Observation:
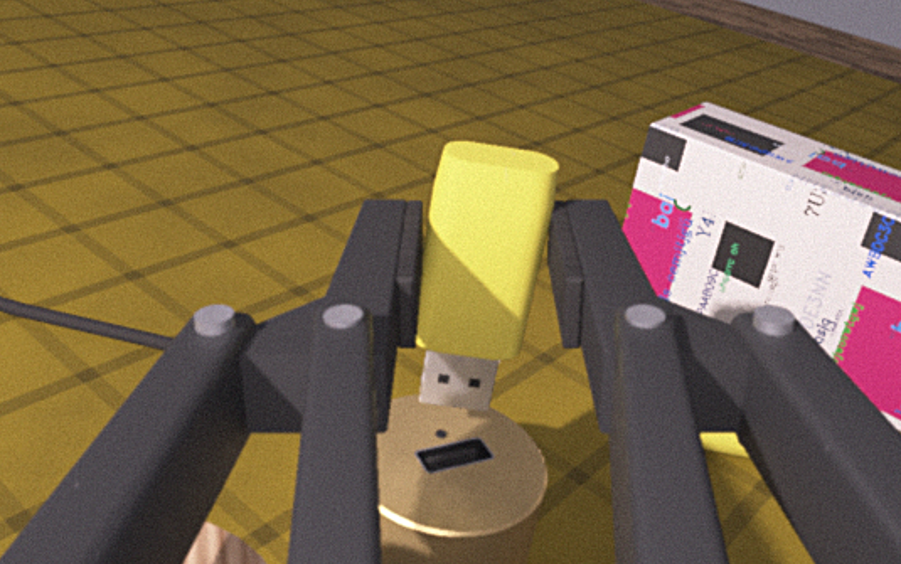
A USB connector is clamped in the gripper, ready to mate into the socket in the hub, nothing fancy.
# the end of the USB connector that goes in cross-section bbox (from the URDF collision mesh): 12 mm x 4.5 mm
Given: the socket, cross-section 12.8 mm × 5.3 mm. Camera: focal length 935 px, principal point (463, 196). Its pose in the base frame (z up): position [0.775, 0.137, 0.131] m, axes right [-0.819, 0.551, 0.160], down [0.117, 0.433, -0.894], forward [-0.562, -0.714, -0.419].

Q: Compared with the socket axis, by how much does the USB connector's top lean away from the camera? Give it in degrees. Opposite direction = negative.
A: 0

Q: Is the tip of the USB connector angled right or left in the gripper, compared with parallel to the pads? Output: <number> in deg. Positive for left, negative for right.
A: +9

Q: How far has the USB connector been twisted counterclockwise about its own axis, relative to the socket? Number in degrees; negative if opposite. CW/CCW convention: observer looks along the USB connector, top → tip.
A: -28

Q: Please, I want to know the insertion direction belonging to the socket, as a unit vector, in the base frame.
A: [0.00, 0.00, -1.00]

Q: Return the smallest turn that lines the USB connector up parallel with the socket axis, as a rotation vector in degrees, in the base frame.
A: [0, 0, 0]

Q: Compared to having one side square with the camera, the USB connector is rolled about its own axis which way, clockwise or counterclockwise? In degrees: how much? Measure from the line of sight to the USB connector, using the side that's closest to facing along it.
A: counterclockwise, 6°

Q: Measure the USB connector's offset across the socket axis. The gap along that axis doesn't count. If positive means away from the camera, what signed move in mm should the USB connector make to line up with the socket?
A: -3 mm

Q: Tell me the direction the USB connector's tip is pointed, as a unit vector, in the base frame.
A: [0.00, 0.00, -1.00]

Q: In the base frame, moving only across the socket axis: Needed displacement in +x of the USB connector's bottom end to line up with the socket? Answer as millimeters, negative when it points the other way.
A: +1
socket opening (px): (454, 455)
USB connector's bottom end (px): (453, 399)
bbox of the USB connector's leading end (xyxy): [419, 387, 488, 412]
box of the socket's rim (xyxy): [415, 438, 493, 472]
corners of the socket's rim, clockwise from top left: (415, 452), (479, 438), (493, 457), (428, 472)
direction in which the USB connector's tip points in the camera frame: [-0.16, 0.89, 0.42]
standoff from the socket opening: 9 mm
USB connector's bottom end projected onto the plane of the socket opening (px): (446, 440)
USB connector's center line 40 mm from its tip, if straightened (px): (494, 193)
